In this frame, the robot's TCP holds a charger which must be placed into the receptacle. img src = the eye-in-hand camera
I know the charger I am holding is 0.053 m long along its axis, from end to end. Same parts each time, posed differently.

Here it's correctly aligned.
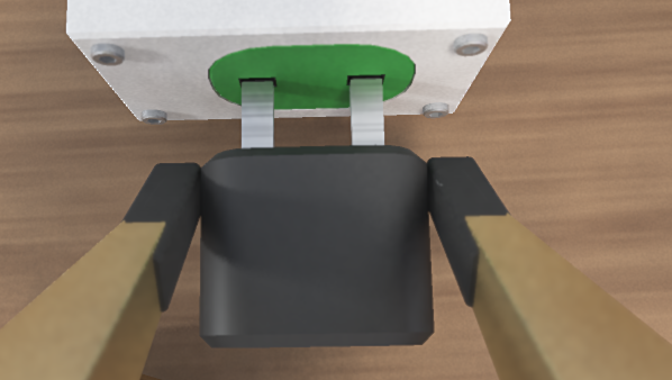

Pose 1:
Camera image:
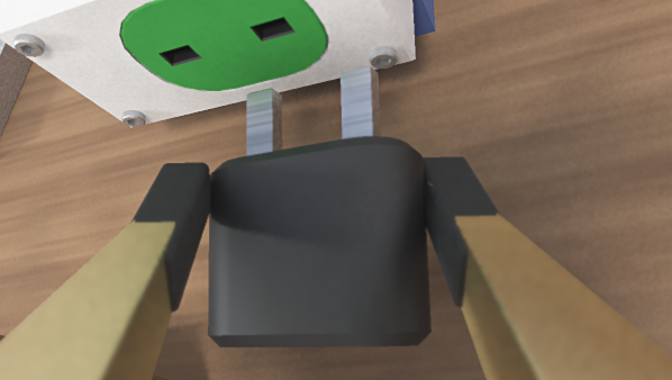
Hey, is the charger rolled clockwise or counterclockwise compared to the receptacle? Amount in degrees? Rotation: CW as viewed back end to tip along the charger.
Counterclockwise, 4°

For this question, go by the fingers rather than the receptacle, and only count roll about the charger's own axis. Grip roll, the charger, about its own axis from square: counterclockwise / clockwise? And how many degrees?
Counterclockwise, 27°

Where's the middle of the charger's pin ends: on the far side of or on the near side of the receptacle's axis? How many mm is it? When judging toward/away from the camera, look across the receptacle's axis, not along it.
Far side, 1 mm

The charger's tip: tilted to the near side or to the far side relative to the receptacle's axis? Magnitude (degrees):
Near side, 9°

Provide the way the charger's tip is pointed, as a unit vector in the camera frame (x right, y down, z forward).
[-0.01, -0.99, 0.16]

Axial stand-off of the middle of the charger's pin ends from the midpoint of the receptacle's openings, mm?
7 mm

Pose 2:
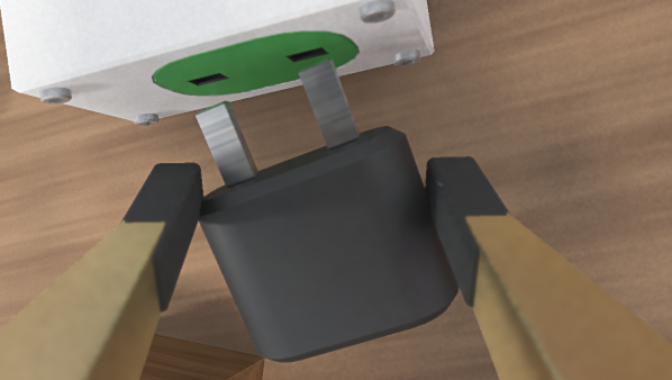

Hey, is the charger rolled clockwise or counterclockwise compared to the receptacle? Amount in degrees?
Clockwise, 5°

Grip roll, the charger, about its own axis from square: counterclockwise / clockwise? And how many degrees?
Counterclockwise, 9°

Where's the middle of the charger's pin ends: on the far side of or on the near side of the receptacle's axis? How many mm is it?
Near side, 8 mm

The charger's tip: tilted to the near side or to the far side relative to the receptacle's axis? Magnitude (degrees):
Near side, 14°

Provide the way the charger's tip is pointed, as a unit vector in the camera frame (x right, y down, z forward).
[-0.37, -0.90, -0.22]

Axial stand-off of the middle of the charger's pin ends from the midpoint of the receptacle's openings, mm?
6 mm

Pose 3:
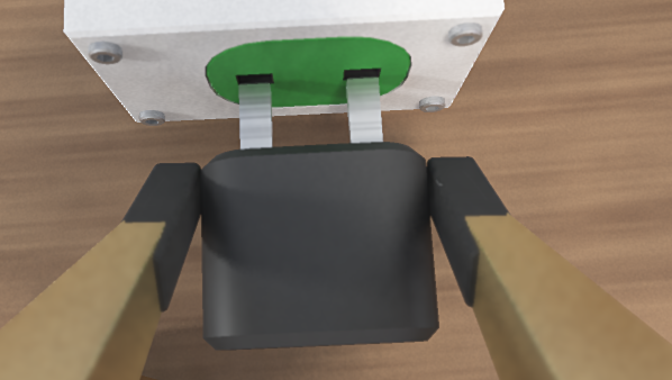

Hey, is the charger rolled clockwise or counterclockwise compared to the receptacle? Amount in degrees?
0°

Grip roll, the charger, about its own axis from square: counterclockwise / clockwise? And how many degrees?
0°

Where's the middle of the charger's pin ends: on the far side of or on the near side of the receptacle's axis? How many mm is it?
0 mm

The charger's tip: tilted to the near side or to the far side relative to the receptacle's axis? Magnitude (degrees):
Far side, 1°

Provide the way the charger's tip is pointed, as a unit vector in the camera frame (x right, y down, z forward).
[-0.04, -0.98, 0.18]

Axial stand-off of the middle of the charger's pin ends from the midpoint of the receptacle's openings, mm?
1 mm

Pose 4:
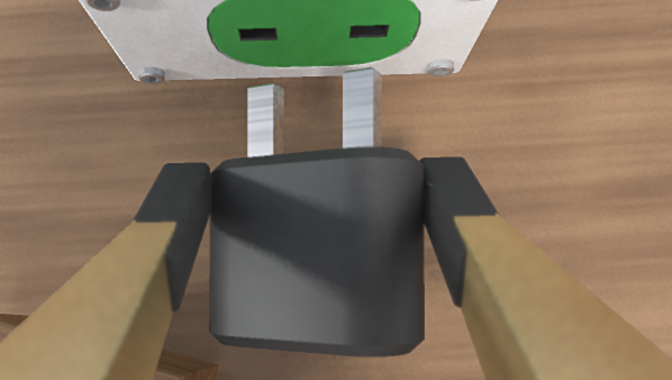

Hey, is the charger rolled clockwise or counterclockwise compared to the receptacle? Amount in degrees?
Counterclockwise, 28°

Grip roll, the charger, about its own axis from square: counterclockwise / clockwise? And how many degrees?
Counterclockwise, 28°

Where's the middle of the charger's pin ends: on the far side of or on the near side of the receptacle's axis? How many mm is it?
Far side, 3 mm

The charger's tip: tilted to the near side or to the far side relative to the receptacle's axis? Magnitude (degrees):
Near side, 7°

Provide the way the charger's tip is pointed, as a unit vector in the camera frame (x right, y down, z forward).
[0.00, -1.00, 0.04]

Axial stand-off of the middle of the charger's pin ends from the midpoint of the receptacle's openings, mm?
9 mm

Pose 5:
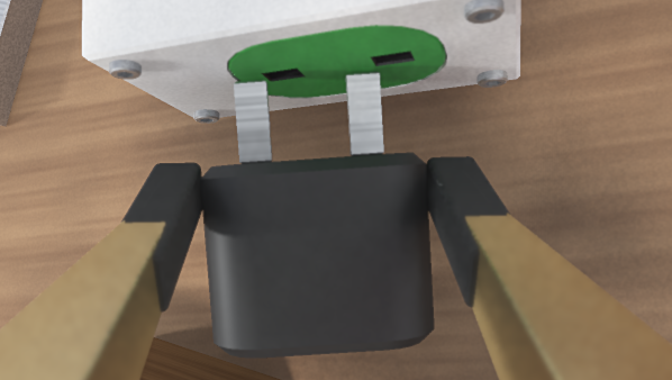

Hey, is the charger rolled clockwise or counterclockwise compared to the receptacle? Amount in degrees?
Clockwise, 17°

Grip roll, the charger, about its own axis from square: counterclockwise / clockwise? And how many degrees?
0°

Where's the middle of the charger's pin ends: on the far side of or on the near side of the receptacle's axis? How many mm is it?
Far side, 1 mm

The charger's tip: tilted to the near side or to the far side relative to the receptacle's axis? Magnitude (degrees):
Near side, 11°

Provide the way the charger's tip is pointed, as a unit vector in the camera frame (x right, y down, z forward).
[-0.07, -0.99, -0.09]

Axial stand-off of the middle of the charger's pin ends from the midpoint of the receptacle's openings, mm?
1 mm

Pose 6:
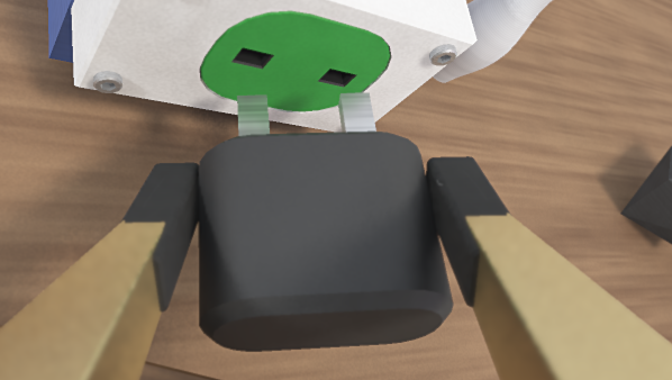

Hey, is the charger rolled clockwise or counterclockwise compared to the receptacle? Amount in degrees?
Counterclockwise, 27°

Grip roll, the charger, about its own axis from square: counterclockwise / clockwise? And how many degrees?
Clockwise, 5°

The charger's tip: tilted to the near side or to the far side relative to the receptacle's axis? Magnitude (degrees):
Far side, 10°

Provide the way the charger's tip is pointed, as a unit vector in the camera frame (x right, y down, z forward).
[-0.08, -0.87, 0.49]

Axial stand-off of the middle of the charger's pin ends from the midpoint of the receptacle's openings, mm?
8 mm

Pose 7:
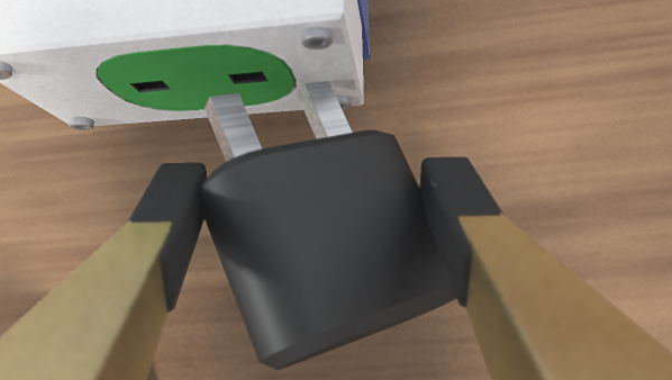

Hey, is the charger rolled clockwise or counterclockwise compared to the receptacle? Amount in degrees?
Clockwise, 37°

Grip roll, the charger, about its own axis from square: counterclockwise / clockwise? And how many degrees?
Clockwise, 27°

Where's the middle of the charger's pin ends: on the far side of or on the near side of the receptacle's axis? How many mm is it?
Near side, 6 mm

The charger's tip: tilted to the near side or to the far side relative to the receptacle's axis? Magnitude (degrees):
Far side, 7°

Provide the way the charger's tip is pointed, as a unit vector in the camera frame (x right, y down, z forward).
[-0.37, -0.90, 0.23]

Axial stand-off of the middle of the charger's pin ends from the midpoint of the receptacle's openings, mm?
4 mm
